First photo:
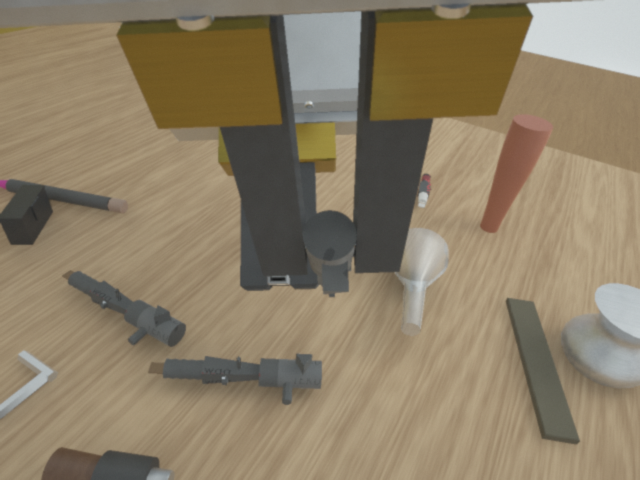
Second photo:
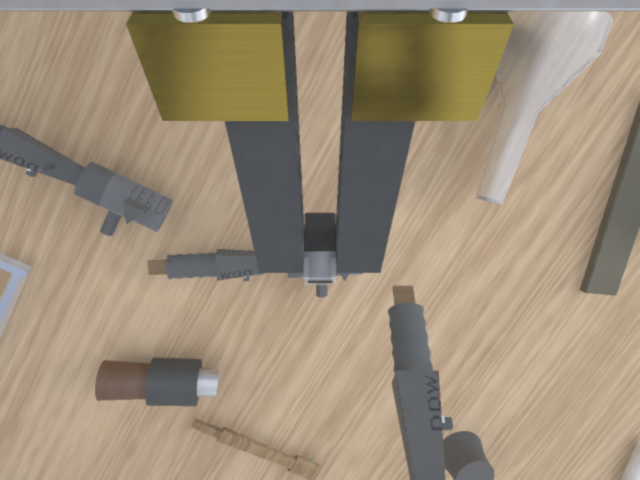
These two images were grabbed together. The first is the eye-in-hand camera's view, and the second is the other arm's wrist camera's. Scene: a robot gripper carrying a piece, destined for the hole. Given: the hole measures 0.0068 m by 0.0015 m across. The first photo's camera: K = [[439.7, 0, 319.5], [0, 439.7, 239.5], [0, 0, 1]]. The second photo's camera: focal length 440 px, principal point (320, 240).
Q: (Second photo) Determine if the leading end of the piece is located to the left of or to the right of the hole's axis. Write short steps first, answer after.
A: Tip at (402, 286), hole at (319, 282)
Gap along the axis ≈ 0.2 mm
Pushed straight in, it lands at (402, 285)
Its miss has a component of 82.3 px to the right
Scale that way ≈ 3.32 px/mm
Offset = 82.3 / 3.32 = 24.8 mm
Answer: Right
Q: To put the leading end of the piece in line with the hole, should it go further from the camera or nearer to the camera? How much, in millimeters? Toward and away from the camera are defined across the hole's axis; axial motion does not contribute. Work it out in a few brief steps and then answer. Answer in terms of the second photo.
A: Tip at (402, 286), hole at (319, 282)
Gap along the axis ≈ 0.2 mm
Pushed straight in, it lands at (402, 285)
Its miss has a component of 7.5 px further from the camera
Scale that way ≈ 1.42 px/mm
Offset = 7.5 / 1.42 = 5.3 mm
Answer: Nearer, 5.3 mm
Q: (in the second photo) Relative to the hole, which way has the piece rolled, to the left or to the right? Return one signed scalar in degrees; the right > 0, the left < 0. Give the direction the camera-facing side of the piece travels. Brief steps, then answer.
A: Across its tip, its midline runs from (392, 286) to (412, 286)
Matched to the hole, that would run from (392, 286) to (412, 286)
So it's rolled about 0°
Answer: 0
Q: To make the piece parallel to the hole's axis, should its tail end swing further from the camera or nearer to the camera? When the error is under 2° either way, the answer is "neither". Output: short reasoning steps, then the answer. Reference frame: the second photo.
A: If it were straight, the piece would be seen about 65° from end-on
It's seen about 60° from end-on
Its tail end leans 65 - 60 = 5° nearer to the camera, so its tip points further from the camera
Answer: Further
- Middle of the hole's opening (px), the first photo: (277, 279)
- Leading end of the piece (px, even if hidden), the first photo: (331, 283)
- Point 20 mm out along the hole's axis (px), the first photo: (272, 276)
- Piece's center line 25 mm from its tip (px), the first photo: (331, 274)
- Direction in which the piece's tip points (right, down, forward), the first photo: [0.03, 0.24, 0.97]
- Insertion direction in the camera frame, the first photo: [0.03, 0.14, 0.99]
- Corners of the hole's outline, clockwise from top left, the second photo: (308, 280), (331, 280), (331, 283), (308, 283)
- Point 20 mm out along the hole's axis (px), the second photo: (319, 347)
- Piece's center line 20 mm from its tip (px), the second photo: (410, 348)
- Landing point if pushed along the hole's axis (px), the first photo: (331, 283)
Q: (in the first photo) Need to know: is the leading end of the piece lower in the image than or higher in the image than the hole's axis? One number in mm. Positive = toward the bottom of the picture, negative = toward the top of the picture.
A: 1.9
